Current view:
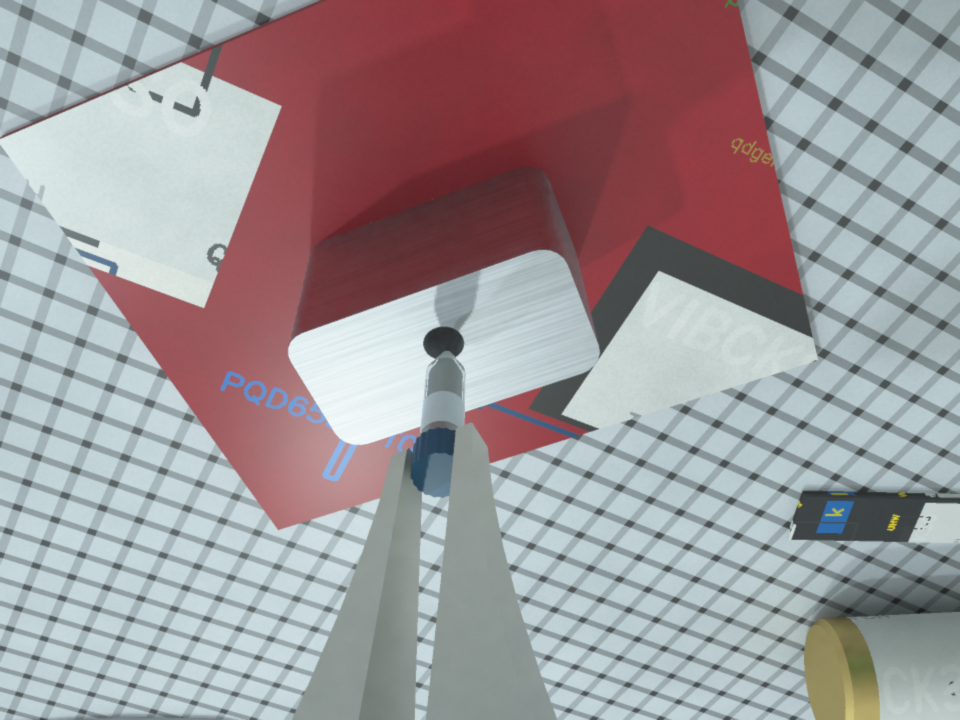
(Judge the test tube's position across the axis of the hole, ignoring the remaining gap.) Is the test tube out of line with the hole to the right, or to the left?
right
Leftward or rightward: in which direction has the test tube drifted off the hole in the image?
Rightward
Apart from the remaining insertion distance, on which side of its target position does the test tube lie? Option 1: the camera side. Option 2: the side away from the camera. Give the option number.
2
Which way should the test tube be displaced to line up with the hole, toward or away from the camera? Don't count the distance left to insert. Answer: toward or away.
toward
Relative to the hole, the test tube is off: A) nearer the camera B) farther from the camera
B
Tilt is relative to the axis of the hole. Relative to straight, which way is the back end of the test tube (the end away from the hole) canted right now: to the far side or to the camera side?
Camera side
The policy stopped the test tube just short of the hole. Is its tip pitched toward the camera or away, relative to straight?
Its tip is pitched away from the camera.
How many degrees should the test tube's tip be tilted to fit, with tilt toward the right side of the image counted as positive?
-2.3°
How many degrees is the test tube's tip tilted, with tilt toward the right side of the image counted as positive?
2.3°
